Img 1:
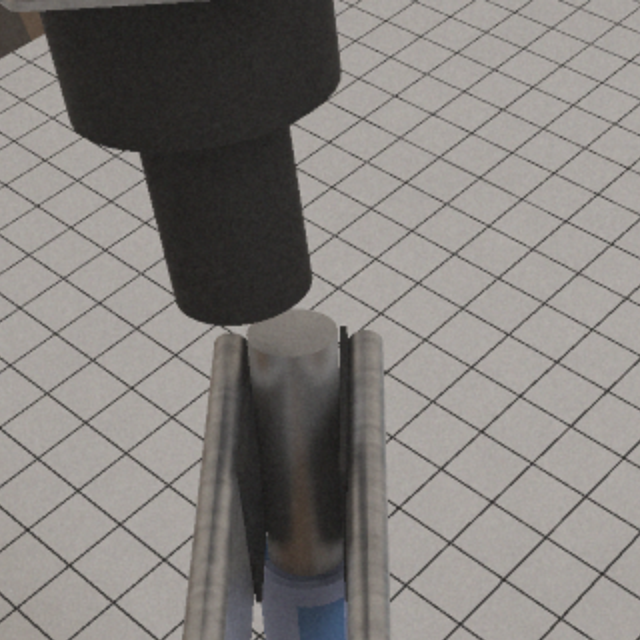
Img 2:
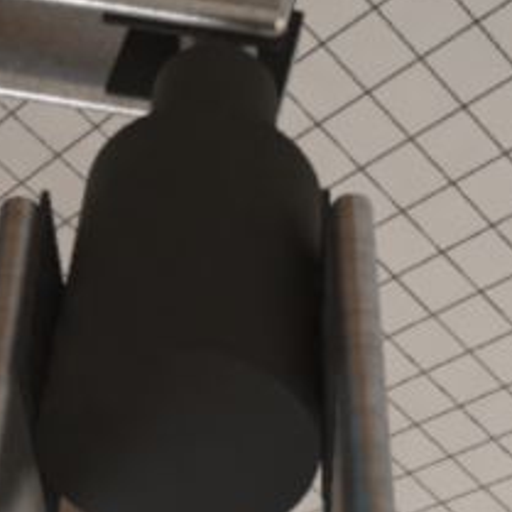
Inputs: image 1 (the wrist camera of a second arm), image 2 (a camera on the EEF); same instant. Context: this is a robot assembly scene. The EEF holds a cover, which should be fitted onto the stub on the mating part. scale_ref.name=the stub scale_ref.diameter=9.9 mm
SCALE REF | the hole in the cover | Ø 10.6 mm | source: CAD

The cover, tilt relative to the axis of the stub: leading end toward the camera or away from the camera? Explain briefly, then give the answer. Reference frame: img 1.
Leading end at (244, 288)
20 mm back along its center line: (207, 101)
If it were straight, that would be at (225, 96)
The difference has a component of 2.6 px toward the camera
At about 3.93 px/mm, that's 2.6 / 3.93 = 0.7 mm
Its rear end leans asin(0.7 / 20) = 2° that way, so its leading end points away from the camera
Answer: Away

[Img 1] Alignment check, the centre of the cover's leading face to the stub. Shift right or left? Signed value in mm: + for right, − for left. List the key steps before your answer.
Leading end at (244, 288), stub at (292, 332)
Gap along the axis ≈ 5.5 mm
Pushed straight on, it lands at (248, 334)
Its miss has a component of 43.3 px left
Scale that way ≈ 9.31 px/mm
Offset = 43.3 / 9.31 = 4.7 mm
Answer: 4.7

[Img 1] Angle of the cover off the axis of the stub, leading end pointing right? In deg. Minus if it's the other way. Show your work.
Leading end at (244, 288)
20 mm back along its center line: (207, 101)
If it were straight, that would be at (225, 96)
The difference has a component of 18.1 px left
At about 10.78 px/mm, that's 18.1 / 10.78 = 1.7 mm
Its rear end leans asin(1.7 / 20) = 5° that way, so its leading end points right
Answer: 5

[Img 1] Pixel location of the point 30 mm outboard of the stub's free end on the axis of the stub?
(271, 44)

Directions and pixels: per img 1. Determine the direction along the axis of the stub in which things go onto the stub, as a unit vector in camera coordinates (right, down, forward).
[0.04, 0.76, 0.65]

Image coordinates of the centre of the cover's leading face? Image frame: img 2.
(215, 96)

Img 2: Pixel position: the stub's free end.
(217, 100)

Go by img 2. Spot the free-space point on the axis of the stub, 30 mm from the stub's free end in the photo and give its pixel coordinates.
(211, 273)

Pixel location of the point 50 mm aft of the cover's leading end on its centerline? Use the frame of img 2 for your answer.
(183, 396)

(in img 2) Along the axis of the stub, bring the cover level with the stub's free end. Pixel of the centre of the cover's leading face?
(216, 68)

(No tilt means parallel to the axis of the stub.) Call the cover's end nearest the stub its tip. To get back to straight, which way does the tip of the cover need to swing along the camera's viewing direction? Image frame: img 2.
Toward the camera

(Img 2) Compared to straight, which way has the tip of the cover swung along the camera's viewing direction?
Away from the camera
